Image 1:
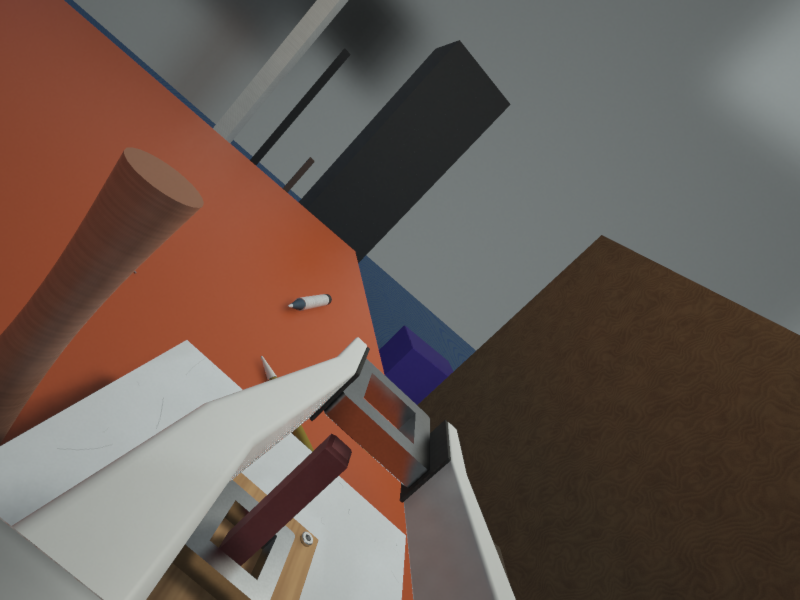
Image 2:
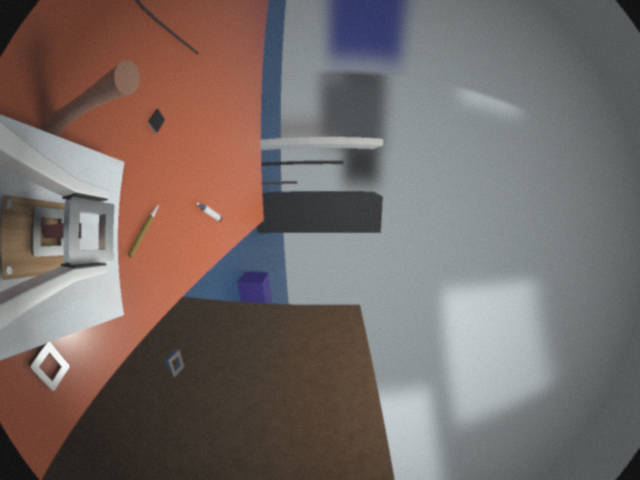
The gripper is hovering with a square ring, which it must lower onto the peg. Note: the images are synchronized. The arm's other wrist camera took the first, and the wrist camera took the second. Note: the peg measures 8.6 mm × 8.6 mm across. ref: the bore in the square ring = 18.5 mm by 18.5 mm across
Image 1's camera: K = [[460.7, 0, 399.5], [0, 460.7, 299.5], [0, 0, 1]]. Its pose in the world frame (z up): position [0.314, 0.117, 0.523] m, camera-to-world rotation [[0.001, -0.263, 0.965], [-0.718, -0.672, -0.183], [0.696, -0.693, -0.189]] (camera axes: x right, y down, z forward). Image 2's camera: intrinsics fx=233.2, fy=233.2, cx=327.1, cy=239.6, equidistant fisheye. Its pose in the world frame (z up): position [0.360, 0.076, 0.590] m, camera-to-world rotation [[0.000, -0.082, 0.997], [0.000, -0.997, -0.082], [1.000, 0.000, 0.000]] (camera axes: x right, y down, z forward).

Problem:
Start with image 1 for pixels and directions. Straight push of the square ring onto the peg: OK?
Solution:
Yes. It's lined up and straight, so slide it straight on.
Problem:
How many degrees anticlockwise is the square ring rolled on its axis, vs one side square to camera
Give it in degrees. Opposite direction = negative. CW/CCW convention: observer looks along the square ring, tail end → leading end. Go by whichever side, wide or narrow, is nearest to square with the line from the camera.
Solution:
15
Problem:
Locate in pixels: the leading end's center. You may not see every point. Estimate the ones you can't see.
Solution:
[373, 423]
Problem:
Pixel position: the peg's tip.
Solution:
[341, 447]
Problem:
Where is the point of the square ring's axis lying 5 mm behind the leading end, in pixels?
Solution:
[385, 412]
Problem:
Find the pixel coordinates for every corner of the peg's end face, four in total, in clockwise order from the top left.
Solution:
[336, 435], [351, 449], [347, 460], [331, 446]
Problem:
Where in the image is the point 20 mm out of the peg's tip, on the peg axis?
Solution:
[388, 403]
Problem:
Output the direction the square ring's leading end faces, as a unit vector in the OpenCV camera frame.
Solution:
[-0.69, 0.70, 0.19]
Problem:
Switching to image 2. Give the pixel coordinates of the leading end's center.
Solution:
[85, 231]
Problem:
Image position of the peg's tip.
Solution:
[76, 230]
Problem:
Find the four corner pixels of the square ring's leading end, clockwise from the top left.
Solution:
[65, 198], [107, 205], [106, 260], [63, 264]
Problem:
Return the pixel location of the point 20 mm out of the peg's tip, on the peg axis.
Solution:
[92, 229]
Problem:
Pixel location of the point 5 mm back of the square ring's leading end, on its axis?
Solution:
[90, 231]
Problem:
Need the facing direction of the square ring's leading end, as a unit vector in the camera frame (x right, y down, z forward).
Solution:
[-1.00, 0.00, 0.00]
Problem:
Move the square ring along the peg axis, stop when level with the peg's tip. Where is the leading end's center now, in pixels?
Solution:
[76, 232]
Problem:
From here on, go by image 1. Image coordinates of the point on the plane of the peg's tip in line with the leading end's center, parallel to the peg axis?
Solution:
[344, 450]
